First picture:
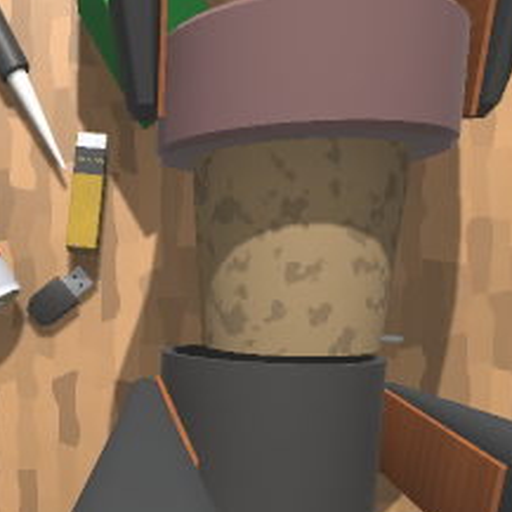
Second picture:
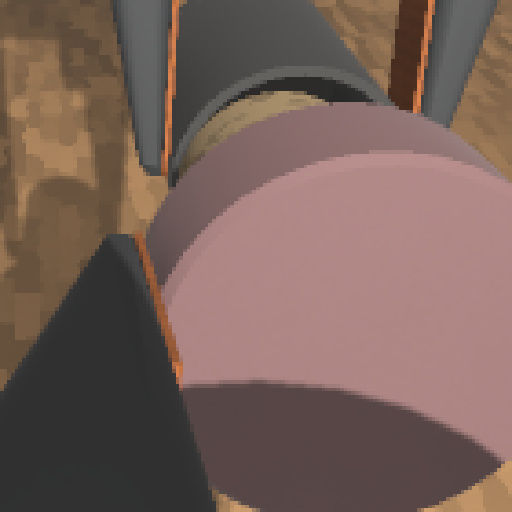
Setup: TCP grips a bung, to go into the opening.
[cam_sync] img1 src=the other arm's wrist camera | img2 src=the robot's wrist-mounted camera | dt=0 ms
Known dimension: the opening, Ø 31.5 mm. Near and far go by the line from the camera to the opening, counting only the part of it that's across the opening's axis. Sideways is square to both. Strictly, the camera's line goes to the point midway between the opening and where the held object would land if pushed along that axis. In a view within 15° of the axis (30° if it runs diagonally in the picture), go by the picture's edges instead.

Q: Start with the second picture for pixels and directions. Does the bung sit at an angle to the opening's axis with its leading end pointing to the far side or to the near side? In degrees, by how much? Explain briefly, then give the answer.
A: If it were straight, the bung would be seen about 27° from end-on
It's seen about 25° from end-on
Its tail end leans 27 - 25 = 2° to the near side, so its leading end points to the far side
=> 2° to the far side
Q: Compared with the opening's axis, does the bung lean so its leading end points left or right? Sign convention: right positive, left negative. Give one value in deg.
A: -2
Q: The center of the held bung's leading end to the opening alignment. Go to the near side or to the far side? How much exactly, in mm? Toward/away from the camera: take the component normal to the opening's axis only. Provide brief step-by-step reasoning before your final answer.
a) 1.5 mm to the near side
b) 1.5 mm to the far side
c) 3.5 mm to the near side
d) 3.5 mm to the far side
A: The second picture: leading end at [274, 184], opening at [292, 182]
The first picture: leading end at [287, 344], opening at [269, 353]
Let g be the gap along the axis, d the offset away from the second picture's camera, and s the offset to the right in the second picture
s ≈ -2.5 mm
In the second picture it looks -0.7 mm out along the axis: 0.45 g + 0.89 d + 0.02 s = -0.7
In the first picture it looks 1.5 mm out along the axis: 1.0 g + 0.06 d - 0.06 s = 1.5
Solving: g = 1.4 mm, d = -1.5 mm
=> b
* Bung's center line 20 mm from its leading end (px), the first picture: [294, 217]
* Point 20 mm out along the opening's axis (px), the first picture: [276, 226]
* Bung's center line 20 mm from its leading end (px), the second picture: [306, 247]
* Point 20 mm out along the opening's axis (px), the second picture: [322, 249]
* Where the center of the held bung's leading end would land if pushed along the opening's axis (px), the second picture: [272, 180]
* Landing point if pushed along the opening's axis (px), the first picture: [287, 353]
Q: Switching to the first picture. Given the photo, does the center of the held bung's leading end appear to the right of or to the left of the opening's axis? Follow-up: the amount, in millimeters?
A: 2.8 mm right
